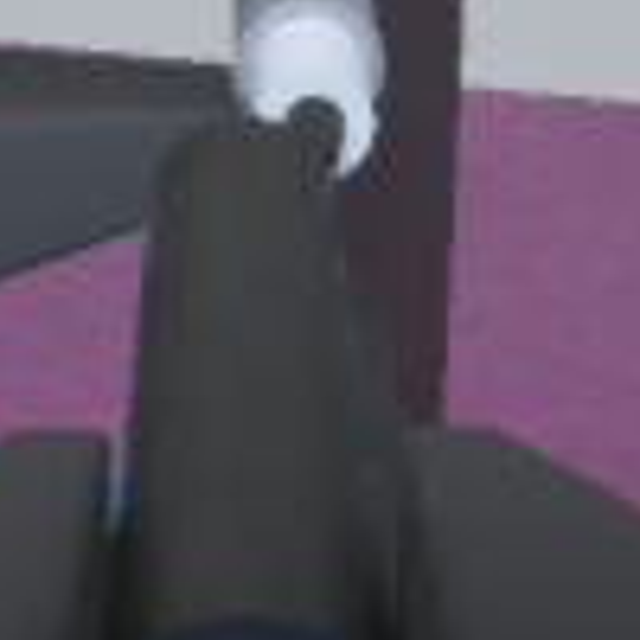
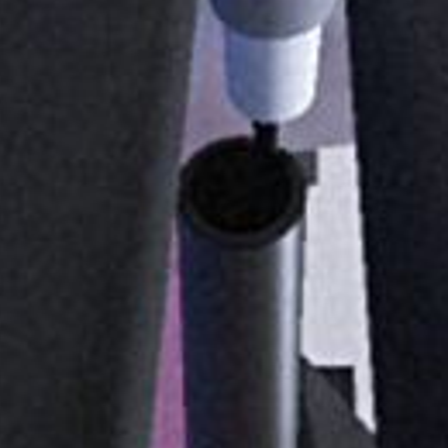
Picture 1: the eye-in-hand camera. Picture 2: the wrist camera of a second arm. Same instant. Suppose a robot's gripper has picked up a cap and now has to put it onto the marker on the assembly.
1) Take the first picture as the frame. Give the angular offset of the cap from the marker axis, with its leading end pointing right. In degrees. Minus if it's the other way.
0
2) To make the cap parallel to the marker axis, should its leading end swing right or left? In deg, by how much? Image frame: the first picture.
0°
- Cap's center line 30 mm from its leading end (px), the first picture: [245, 505]
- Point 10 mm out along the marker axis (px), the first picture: [326, 243]
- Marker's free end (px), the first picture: [318, 164]
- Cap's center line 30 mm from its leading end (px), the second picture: [241, 425]
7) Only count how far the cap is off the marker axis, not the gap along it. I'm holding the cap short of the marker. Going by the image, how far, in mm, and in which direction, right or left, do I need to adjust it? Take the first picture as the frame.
4 mm, right
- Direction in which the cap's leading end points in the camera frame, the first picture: [0.02, -0.38, 0.93]
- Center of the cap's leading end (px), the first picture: [243, 200]
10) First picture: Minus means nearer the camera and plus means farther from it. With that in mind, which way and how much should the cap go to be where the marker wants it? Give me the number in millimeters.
-2 mm
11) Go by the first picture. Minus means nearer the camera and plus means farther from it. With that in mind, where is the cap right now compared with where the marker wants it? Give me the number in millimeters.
+2 mm
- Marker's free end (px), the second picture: [268, 141]
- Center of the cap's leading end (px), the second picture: [241, 186]
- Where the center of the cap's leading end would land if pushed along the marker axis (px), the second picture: [241, 185]
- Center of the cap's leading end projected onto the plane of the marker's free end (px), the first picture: [243, 199]
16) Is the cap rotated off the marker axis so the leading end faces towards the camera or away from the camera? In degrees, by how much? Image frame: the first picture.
0°
